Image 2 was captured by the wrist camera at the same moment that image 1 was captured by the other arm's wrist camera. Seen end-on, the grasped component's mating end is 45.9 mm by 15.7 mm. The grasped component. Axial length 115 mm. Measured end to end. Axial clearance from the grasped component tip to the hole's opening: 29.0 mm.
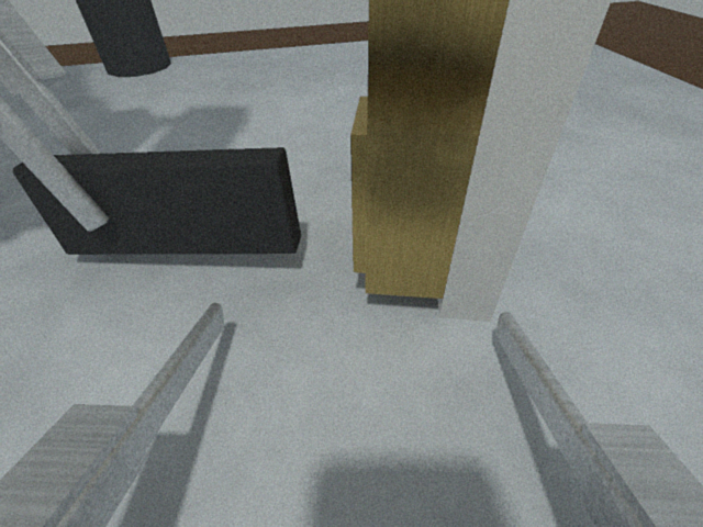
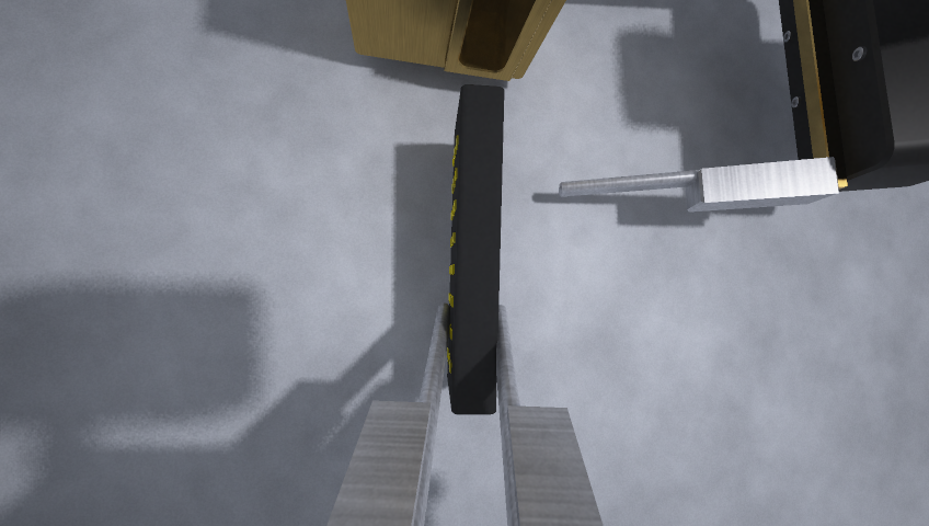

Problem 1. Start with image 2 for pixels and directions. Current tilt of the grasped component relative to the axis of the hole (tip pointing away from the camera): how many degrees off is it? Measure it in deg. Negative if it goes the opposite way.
-4

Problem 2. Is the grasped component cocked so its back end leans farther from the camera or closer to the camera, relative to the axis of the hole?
Farther

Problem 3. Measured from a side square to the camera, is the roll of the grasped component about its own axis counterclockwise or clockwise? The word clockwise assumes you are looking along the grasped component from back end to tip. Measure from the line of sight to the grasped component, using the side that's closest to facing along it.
Clockwise

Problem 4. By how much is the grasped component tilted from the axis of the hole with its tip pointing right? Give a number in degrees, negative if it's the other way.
-1

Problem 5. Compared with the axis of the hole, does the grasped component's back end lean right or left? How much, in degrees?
Right, 1°

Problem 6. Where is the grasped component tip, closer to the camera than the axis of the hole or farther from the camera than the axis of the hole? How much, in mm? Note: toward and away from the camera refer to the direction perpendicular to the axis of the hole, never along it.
Farther, 9.9 mm

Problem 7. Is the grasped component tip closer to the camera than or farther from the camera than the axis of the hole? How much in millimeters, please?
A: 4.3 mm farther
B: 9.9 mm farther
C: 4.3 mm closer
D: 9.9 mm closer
B

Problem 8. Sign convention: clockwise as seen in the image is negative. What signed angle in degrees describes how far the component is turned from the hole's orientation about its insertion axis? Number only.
5

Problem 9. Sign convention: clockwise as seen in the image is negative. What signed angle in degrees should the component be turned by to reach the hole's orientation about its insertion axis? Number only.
-5

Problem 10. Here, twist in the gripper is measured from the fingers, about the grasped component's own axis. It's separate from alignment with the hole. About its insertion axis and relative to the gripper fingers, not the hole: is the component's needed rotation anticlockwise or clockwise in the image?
anticlockwise

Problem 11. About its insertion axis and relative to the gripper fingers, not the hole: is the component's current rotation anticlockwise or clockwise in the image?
clockwise

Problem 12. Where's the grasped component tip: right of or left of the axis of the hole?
Left

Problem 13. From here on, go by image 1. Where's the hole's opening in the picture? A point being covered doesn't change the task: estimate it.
(356, 189)

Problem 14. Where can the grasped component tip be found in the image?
(291, 203)

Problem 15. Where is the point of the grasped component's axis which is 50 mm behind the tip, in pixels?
(182, 205)

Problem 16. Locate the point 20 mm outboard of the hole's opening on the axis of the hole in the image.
(307, 187)

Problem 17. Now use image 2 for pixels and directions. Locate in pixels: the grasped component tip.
(476, 113)

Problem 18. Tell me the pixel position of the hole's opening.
(494, 30)

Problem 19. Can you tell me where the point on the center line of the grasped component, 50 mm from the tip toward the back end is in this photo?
(472, 233)

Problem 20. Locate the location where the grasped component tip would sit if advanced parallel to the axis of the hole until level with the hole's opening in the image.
(479, 47)

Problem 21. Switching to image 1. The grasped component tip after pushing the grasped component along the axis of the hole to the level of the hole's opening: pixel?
(357, 206)

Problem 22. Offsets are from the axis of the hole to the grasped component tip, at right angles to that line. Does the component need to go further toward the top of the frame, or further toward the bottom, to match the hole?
Further toward the top

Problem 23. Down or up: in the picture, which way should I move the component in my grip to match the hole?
up
